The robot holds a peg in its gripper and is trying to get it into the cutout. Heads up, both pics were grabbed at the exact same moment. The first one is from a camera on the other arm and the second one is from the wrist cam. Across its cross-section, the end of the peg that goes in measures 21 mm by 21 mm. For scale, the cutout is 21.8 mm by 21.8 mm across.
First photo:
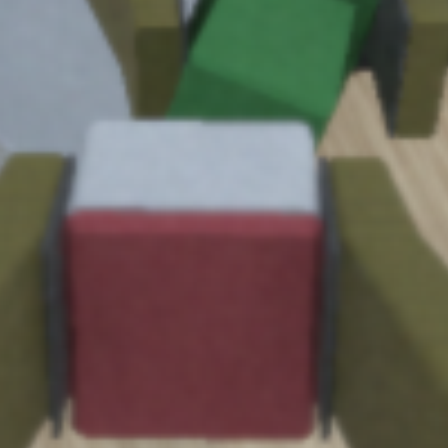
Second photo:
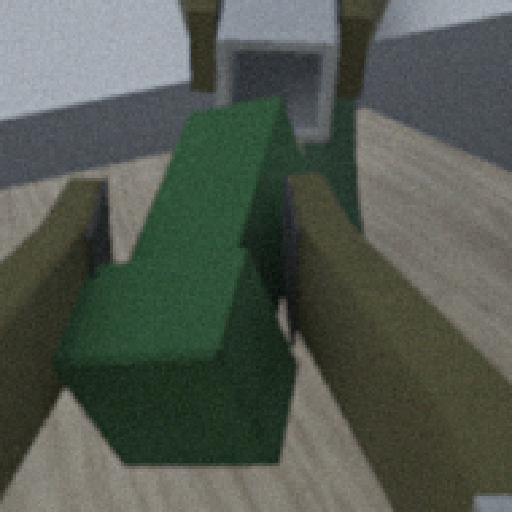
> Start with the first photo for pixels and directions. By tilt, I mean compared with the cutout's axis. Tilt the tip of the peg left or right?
Right

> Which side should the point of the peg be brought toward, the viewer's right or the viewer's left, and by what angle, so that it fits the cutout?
The viewer's right, 8°

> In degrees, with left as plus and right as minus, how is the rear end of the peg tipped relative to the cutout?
-8°

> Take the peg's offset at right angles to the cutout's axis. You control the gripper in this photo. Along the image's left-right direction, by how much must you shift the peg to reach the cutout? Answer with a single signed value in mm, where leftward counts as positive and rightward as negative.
+4 mm

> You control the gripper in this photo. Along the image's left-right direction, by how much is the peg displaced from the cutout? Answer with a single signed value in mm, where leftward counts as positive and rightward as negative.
-4 mm

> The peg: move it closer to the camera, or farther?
Farther
